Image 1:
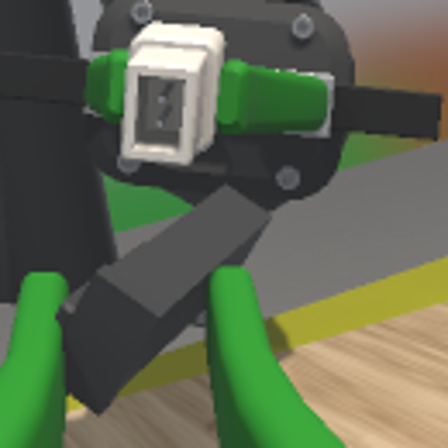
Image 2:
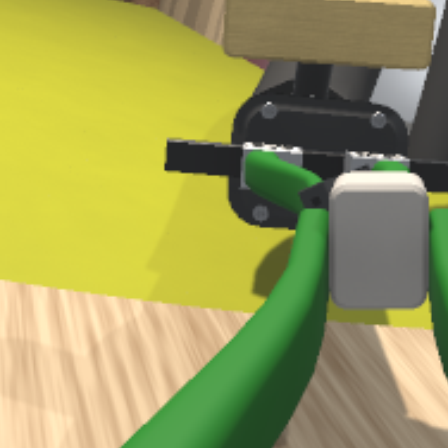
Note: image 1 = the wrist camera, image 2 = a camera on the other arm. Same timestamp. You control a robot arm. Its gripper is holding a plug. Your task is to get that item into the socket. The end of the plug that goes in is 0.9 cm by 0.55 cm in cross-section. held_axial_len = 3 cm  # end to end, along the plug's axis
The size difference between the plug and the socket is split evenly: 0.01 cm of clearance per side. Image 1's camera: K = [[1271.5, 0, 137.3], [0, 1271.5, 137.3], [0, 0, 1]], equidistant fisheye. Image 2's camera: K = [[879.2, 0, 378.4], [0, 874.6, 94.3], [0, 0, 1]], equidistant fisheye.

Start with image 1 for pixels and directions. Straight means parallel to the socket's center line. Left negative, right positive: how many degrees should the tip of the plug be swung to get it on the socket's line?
-16°
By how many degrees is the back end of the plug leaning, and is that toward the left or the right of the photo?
16°, toward the left.
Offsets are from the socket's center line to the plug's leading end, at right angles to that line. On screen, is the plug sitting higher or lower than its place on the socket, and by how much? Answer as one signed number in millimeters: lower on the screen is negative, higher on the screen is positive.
-5.4 mm
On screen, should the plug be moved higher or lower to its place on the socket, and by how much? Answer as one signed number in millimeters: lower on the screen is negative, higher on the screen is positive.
+5.4 mm
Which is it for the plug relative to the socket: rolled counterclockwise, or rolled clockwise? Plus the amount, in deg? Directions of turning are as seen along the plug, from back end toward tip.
Clockwise, 25°
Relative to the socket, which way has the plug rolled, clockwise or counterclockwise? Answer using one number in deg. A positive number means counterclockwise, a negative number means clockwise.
-25
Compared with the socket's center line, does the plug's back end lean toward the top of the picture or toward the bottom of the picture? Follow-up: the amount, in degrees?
Down, 1°
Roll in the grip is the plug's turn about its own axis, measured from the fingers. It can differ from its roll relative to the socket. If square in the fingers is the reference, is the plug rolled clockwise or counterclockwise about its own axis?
Clockwise
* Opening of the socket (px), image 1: [159, 114]
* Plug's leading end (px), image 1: [228, 235]
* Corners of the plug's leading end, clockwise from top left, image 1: [226, 183], [273, 215], [229, 286], [184, 255]
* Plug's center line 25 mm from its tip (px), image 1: [123, 324]
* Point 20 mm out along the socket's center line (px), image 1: [137, 152]
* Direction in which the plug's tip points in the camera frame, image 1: [0.40, -0.21, 0.89]
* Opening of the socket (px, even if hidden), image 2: [378, 212]
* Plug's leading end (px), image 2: [319, 208]
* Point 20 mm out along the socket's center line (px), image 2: [378, 192]
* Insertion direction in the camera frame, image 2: [0.00, 0.04, -1.00]
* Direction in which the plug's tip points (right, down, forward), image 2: [-0.27, 0.00, -0.96]
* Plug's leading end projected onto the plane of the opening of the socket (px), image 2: [305, 243]
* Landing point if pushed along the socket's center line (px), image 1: [244, 160]
